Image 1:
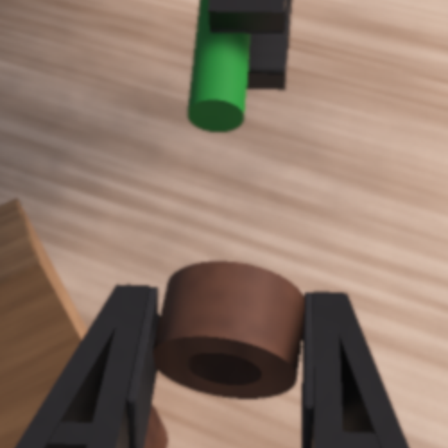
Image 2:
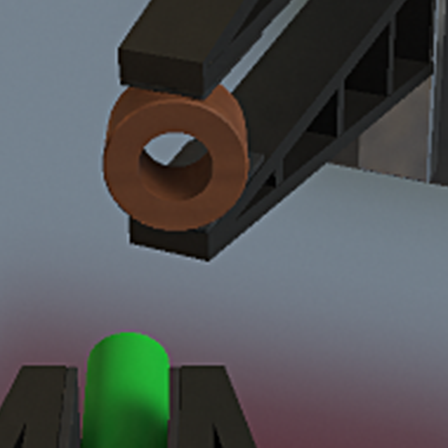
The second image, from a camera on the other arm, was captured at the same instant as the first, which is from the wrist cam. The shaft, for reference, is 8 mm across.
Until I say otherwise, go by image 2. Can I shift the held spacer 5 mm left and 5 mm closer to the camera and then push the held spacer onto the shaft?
Not yet. That move goes the wrong way. Tilt the held spacer's back end 6° closer to the camera, pivoting on its leading end. Move the held spacer 5 mm left and 5 mm farther from the camera. Then push it straight on.
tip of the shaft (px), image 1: (215, 116)
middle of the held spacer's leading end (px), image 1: (237, 294)
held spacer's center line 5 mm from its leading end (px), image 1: (230, 333)
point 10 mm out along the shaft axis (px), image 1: (210, 177)
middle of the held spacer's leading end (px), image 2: (175, 167)
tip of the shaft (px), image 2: (128, 365)
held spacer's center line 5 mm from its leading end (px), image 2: (176, 149)
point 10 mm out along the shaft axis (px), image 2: (131, 303)
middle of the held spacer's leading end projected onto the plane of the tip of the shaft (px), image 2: (175, 324)
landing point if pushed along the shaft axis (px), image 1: (250, 97)
